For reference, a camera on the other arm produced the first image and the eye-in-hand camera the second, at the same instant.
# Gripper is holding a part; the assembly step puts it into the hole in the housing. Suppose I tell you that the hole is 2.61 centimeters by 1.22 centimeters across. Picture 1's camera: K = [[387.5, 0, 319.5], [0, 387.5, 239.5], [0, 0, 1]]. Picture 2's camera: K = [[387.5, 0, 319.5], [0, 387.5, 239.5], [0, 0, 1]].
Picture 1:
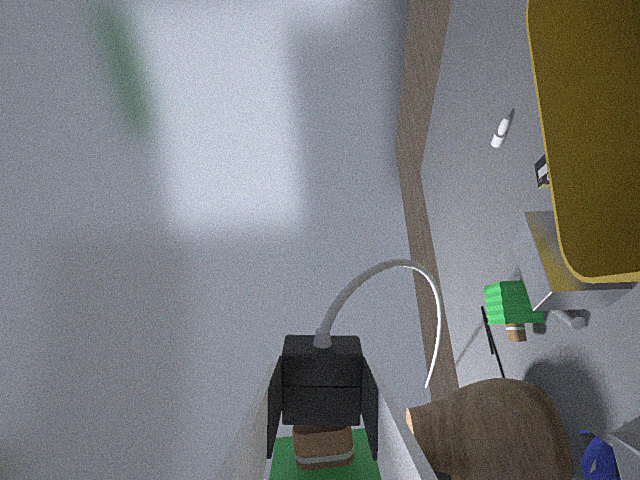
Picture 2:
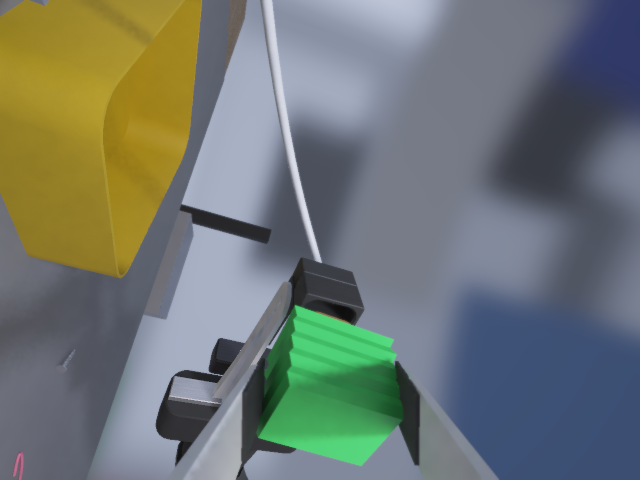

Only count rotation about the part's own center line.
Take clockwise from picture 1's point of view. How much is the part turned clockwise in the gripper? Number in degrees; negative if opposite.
-23
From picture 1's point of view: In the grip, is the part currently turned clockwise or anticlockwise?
Anticlockwise
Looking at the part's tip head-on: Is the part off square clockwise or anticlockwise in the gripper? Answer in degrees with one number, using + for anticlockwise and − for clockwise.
23
